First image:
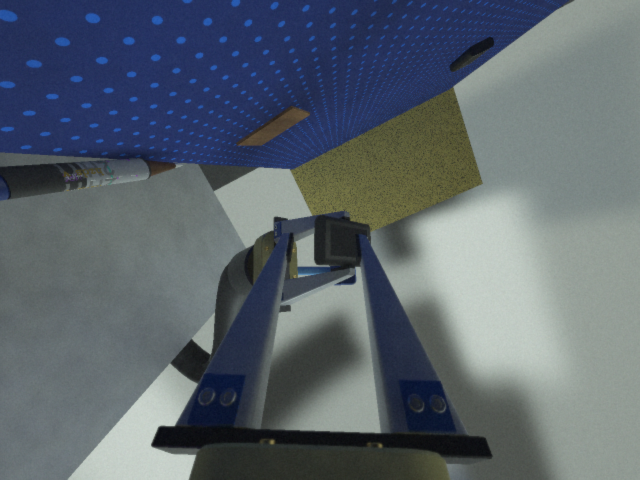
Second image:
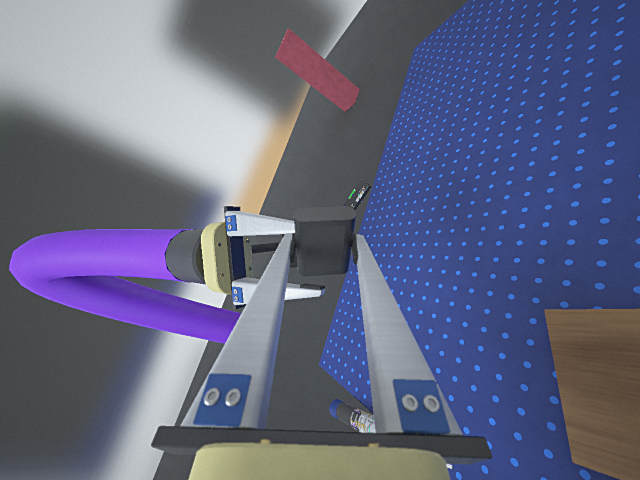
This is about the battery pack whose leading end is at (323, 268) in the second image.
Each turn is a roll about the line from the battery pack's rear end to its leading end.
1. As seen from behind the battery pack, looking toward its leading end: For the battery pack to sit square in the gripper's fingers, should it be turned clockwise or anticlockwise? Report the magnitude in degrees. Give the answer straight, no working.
clockwise, 6°
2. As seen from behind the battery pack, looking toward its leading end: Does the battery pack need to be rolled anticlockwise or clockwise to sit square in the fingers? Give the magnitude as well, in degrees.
clockwise, 6°
